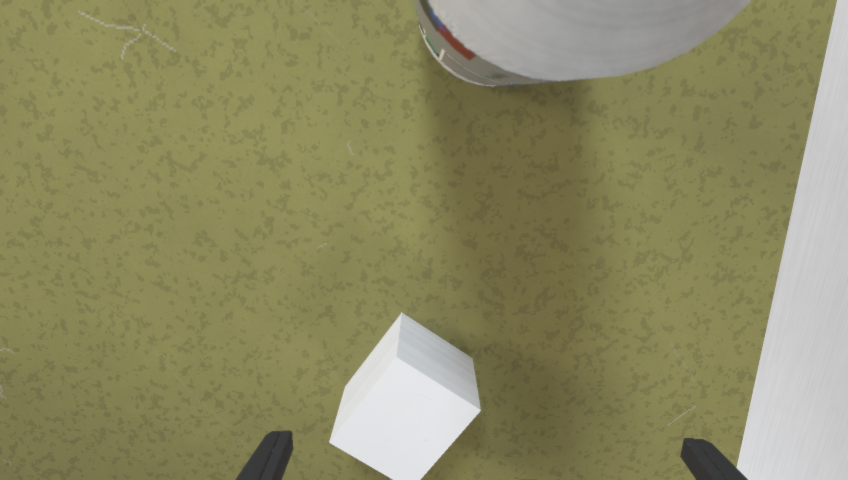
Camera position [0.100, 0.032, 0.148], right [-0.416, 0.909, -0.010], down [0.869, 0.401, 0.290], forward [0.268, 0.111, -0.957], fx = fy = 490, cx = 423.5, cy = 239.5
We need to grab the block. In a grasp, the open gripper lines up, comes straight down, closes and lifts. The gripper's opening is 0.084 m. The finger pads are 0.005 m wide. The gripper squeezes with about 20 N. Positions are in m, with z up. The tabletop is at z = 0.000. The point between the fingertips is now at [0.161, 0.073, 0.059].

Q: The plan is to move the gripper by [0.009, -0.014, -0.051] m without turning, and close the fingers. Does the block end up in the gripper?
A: No.

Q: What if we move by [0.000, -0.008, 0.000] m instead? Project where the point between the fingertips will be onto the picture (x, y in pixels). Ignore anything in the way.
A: [454, 429]

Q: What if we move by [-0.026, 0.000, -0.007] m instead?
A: [536, 329]
